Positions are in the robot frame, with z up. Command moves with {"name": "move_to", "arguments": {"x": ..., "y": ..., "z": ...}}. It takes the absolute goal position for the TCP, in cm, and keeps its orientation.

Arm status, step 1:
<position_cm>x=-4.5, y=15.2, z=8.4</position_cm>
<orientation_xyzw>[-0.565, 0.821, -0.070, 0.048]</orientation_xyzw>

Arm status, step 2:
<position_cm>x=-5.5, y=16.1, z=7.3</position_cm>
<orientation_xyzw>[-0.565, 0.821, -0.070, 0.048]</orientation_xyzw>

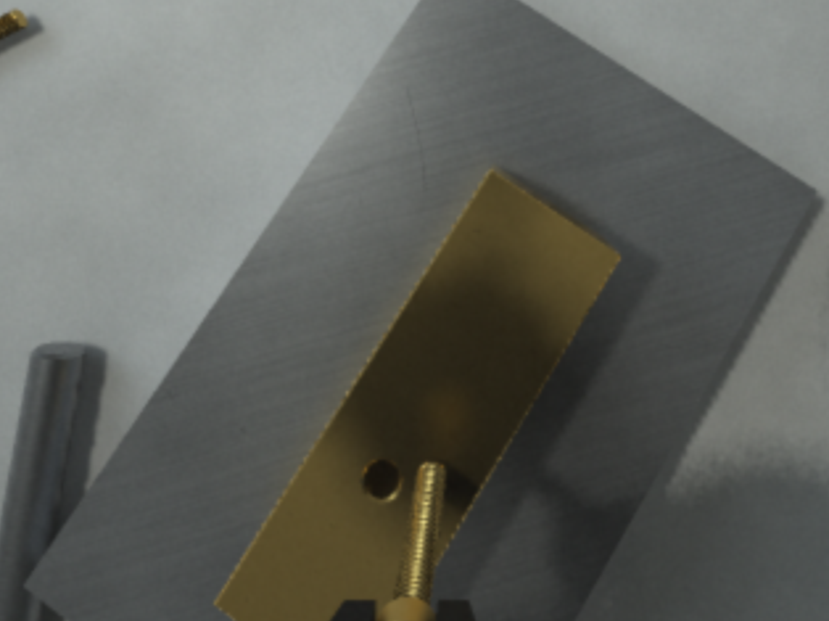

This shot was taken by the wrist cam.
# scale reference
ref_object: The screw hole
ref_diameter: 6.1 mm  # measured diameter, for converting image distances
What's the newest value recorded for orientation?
[-0.565, 0.821, -0.070, 0.048]
